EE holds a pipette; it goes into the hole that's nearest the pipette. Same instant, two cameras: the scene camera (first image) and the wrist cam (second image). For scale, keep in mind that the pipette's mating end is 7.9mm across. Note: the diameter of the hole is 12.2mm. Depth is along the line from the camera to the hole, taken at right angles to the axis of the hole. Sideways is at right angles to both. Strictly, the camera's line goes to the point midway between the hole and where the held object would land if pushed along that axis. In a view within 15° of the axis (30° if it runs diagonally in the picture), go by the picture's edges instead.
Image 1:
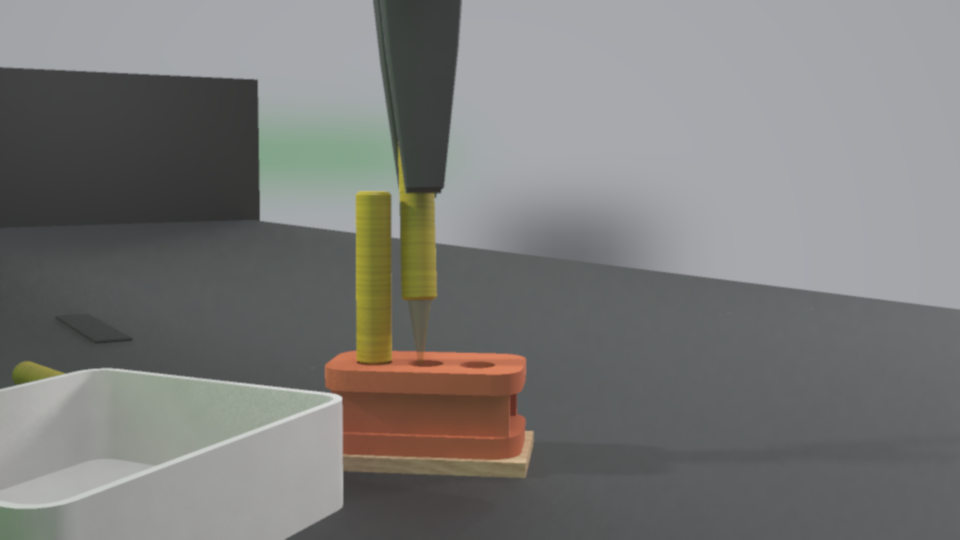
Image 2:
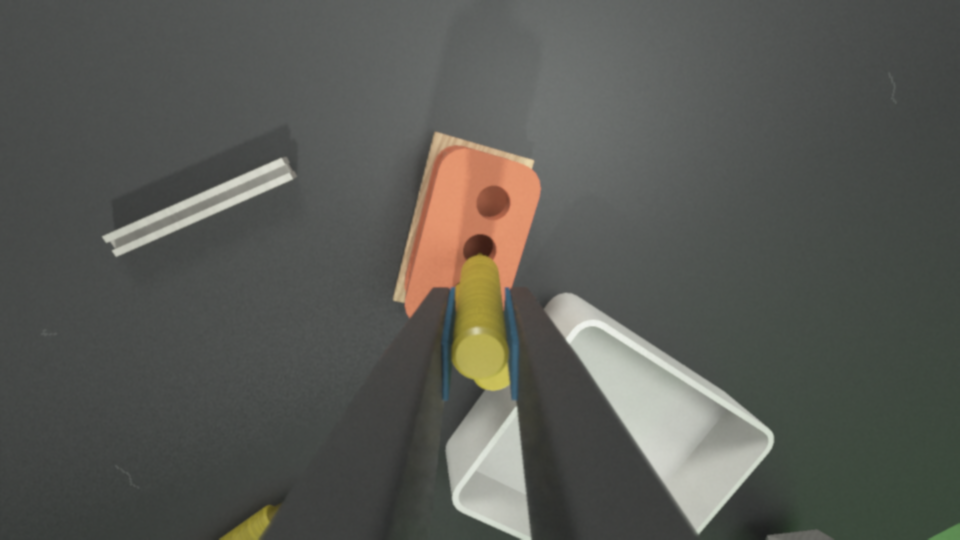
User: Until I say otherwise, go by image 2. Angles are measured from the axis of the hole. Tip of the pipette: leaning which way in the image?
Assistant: Right
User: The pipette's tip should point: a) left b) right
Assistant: a
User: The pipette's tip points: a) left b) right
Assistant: b
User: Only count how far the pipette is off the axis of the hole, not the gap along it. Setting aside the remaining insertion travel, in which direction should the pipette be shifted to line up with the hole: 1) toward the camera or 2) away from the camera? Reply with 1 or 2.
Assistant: 1
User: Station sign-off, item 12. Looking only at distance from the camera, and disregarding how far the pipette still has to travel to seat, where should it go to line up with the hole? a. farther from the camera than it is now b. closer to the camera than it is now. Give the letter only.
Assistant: b
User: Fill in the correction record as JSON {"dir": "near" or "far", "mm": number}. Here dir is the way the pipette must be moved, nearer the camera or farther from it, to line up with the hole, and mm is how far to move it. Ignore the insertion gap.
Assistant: {"dir": "near", "mm": 1.5}
